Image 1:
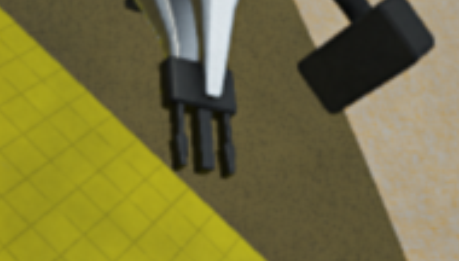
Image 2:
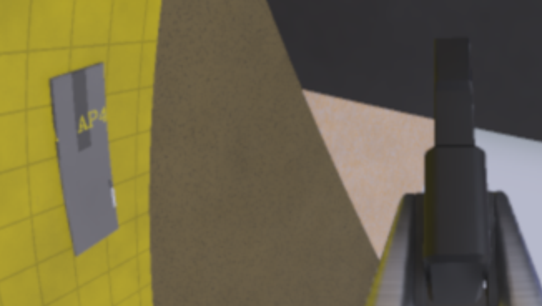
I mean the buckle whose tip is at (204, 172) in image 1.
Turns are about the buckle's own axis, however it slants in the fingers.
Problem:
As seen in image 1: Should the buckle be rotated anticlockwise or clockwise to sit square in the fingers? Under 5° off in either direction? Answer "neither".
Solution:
neither
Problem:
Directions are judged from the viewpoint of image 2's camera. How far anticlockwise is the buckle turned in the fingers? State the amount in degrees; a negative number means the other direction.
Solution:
-1
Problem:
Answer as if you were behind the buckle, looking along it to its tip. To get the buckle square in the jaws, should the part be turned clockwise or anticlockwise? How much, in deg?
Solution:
1° anticlockwise
